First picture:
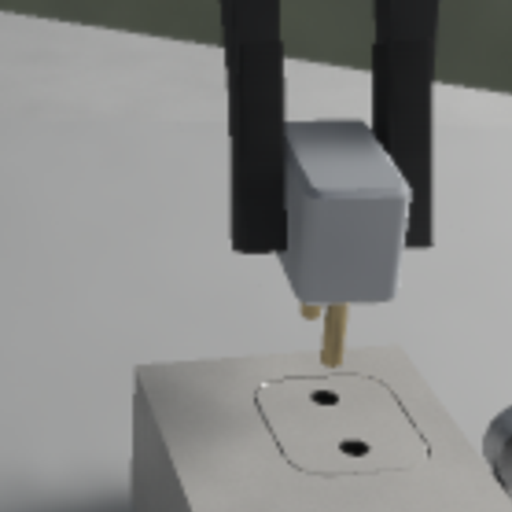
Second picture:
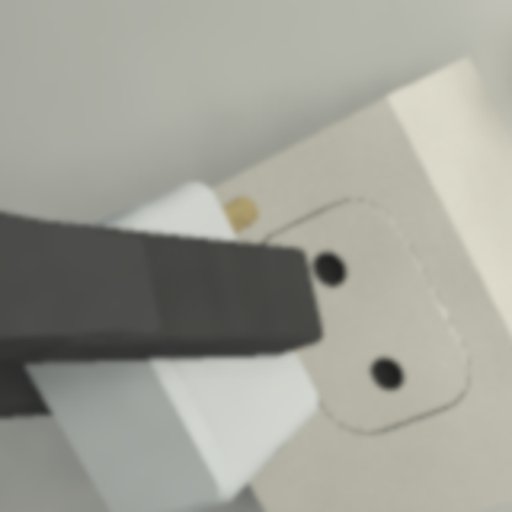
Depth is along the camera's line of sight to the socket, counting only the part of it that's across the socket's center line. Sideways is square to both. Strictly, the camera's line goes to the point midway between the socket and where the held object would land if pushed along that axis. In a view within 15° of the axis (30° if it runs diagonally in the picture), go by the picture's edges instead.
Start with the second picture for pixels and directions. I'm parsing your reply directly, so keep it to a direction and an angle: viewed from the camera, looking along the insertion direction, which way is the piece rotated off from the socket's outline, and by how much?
clockwise 4°
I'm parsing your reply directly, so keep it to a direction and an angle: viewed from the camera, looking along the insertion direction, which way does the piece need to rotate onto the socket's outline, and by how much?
counterclockwise 4°
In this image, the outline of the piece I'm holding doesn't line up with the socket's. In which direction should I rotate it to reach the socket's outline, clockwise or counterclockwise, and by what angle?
Counterclockwise, 4°.
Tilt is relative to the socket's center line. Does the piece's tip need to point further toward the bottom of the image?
Yes
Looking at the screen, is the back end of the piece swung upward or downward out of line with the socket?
downward
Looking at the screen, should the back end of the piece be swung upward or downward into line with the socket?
upward
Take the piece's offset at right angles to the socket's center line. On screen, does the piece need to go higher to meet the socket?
No
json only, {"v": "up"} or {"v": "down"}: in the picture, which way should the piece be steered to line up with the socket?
{"v": "down"}
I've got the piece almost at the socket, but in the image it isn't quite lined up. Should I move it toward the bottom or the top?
bottom
